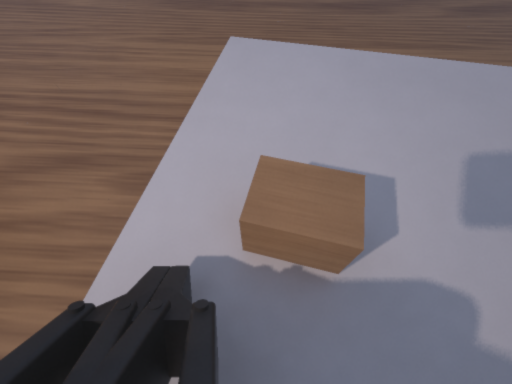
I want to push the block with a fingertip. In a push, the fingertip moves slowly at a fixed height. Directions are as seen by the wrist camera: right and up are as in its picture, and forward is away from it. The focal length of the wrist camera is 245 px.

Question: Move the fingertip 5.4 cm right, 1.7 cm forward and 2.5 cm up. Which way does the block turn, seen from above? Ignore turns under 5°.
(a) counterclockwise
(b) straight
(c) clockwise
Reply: c

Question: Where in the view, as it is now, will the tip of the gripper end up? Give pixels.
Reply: [286, 227]
